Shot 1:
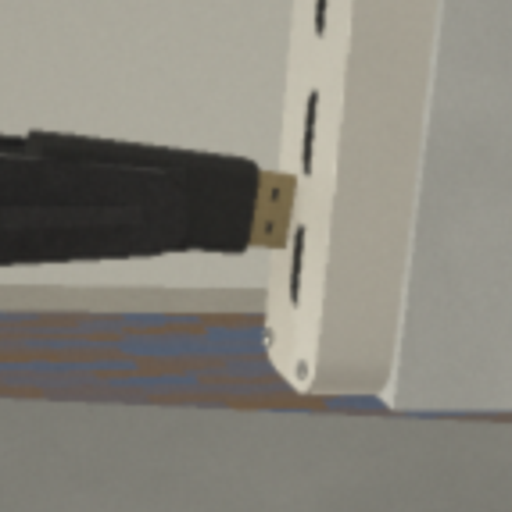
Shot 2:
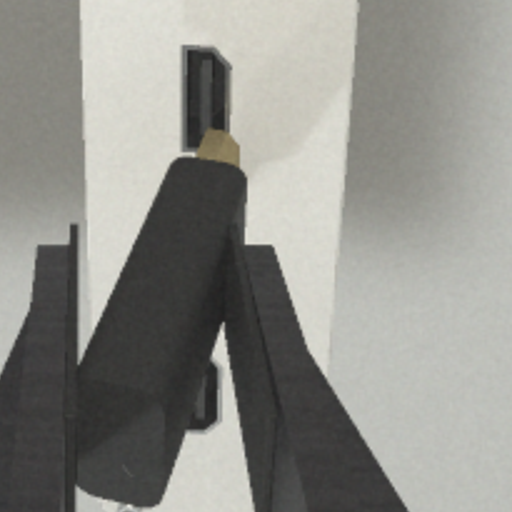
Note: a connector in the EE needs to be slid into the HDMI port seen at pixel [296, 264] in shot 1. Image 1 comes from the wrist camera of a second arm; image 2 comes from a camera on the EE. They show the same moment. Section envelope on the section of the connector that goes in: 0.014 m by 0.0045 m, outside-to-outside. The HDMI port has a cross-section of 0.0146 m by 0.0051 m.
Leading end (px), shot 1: (287, 211)
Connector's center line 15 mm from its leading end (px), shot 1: (215, 203)
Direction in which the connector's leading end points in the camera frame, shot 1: [0.87, -0.01, 0.49]
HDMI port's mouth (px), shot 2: (205, 100)
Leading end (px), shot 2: (222, 173)
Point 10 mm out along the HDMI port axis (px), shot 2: (201, 137)
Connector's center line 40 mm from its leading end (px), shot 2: (142, 379)
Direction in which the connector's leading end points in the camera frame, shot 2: [0.30, -0.50, 0.81]
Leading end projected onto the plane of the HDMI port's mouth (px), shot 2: (223, 165)
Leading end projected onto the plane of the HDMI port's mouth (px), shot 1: (298, 211)

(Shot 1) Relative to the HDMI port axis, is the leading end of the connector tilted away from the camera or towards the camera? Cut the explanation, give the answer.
Away

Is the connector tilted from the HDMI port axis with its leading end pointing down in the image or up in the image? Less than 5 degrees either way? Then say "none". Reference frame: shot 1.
none

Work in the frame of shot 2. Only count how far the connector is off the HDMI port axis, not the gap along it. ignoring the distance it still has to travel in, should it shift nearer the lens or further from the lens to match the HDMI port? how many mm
nearer the lens, 9.6 mm

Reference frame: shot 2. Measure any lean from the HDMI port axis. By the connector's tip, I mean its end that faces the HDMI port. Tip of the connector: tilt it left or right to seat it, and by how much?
Left by 10°
